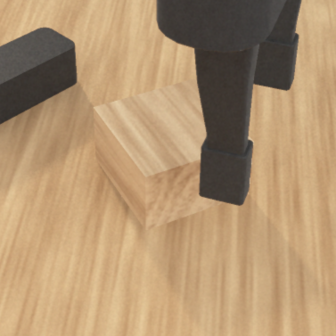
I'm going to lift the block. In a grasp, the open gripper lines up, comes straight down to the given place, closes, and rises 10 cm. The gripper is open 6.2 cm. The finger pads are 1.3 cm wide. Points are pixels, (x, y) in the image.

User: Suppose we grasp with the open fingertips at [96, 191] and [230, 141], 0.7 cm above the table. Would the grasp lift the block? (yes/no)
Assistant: yes
